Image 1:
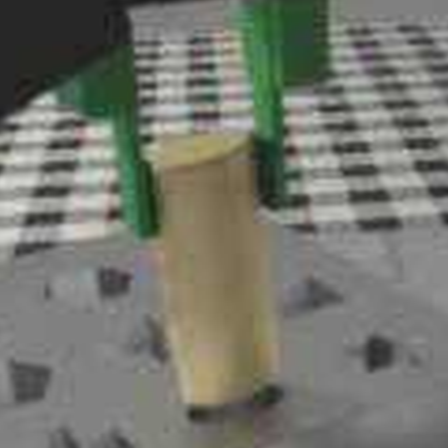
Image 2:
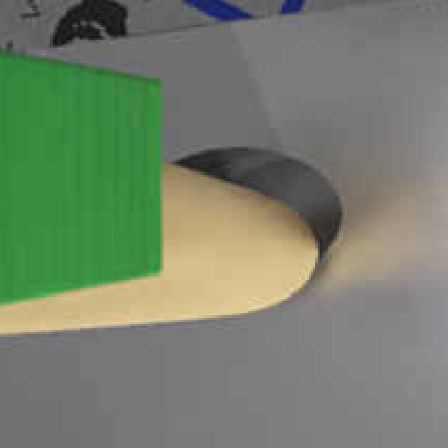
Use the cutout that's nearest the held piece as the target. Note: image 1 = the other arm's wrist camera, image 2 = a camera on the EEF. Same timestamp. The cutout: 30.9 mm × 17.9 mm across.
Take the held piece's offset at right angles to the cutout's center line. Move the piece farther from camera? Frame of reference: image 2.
No
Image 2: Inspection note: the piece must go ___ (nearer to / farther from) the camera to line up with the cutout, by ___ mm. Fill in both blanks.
Nearer to, 2 mm
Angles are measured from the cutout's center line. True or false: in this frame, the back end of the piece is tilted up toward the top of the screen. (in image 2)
True
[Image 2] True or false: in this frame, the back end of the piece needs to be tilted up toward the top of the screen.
False
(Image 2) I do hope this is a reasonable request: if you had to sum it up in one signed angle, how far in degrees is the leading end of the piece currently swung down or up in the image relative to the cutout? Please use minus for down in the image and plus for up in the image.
-5°
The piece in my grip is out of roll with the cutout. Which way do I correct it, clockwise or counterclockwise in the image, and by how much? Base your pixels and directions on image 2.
Counterclockwise, by 2°.
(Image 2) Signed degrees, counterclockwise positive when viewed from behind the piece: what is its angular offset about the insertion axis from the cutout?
-2
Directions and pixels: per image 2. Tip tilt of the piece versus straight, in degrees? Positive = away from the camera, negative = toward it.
+6°
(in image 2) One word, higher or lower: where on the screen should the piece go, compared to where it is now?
higher
